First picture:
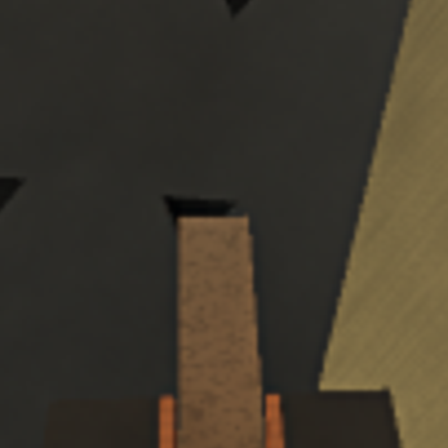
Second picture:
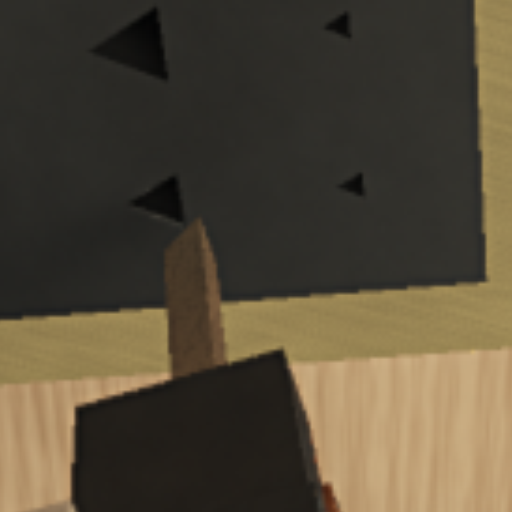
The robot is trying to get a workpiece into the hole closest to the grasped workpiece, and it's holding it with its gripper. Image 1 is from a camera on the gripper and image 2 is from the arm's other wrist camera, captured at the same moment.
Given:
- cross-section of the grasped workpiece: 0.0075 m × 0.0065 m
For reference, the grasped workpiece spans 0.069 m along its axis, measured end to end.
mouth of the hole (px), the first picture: (196, 220)
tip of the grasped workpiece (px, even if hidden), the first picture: (214, 232)
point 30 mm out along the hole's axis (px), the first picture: (227, 370)
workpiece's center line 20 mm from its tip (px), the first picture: (217, 322)
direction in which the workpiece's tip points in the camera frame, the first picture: [-0.02, -0.46, 0.89]
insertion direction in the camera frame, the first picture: [-0.12, -0.53, 0.84]
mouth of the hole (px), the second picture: (162, 202)
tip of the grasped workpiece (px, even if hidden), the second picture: (192, 242)
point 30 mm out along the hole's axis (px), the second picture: (157, 334)
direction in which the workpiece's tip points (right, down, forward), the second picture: [0.03, -0.33, 0.94]
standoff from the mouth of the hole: 10 mm
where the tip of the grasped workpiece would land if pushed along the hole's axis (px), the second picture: (193, 200)
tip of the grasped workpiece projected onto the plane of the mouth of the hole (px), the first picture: (204, 186)

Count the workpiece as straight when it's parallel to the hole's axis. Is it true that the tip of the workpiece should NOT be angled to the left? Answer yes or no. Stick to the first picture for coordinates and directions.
no

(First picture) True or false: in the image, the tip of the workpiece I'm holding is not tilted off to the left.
True

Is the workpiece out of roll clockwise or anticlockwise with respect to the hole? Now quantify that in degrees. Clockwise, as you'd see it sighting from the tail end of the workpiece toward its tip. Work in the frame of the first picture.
11° anticlockwise

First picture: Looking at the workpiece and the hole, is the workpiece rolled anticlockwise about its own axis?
yes

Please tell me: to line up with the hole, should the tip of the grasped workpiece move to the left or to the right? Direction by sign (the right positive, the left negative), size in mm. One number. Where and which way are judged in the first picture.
-2

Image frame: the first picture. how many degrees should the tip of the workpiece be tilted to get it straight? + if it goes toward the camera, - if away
+6°

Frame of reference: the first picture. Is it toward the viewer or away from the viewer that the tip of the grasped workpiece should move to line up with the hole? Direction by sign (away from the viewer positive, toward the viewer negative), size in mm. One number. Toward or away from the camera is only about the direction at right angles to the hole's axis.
+4
